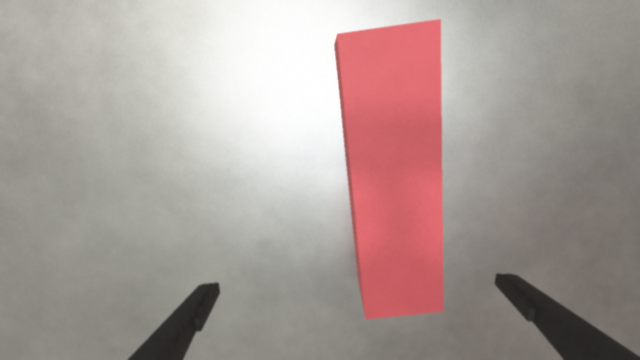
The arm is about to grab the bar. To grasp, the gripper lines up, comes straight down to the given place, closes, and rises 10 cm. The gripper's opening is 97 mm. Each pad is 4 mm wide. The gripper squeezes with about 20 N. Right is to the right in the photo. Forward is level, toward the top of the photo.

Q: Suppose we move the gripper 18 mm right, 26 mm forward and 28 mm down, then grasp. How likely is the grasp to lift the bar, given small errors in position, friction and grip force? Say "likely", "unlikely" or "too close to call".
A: too close to call

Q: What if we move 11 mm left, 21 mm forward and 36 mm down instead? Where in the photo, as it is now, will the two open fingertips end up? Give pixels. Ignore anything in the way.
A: (217, 196) and (432, 188)
